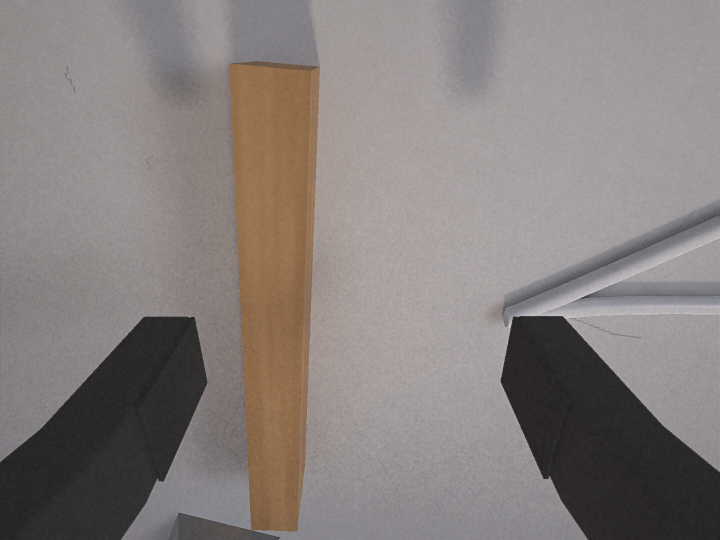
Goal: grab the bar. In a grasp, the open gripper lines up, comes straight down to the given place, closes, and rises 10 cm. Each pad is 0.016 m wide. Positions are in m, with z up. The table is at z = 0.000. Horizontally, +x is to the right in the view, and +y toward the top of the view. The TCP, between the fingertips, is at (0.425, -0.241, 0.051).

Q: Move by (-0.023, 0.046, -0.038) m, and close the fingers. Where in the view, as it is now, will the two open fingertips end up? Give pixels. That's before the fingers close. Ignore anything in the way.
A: (120, 93) and (386, 94)

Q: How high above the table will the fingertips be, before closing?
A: 0.013 m

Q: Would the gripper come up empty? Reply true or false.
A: false
